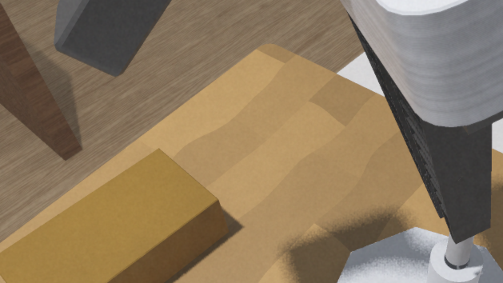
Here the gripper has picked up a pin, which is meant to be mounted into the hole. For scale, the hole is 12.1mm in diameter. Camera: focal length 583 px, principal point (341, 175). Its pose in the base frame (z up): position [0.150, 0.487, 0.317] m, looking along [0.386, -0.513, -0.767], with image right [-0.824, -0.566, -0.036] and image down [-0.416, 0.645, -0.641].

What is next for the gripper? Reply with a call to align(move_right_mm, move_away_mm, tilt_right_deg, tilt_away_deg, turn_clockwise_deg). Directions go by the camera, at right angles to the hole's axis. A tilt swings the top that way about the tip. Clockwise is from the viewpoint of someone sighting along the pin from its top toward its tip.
align(0.0, 0.0, 0, 0, 0)
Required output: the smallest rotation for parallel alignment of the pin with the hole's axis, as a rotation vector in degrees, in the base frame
[0, 0, 0]
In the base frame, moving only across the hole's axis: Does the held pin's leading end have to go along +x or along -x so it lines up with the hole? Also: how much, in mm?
0 mm
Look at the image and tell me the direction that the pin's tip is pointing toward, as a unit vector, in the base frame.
[0.00, 0.00, -1.00]
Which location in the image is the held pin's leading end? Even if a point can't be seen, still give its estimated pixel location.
(457, 257)
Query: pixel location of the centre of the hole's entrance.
(456, 258)
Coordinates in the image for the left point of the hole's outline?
(444, 256)
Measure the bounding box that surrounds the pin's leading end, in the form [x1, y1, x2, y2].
[448, 249, 465, 264]
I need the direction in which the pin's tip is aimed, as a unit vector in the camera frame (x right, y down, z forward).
[0.04, 0.64, 0.76]
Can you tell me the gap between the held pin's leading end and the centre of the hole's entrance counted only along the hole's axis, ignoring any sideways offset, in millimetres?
2 mm
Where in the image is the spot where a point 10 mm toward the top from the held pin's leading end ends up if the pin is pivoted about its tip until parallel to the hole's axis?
(459, 246)
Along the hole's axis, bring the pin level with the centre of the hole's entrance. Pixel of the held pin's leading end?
(456, 258)
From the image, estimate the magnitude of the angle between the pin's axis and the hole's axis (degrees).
0 degrees
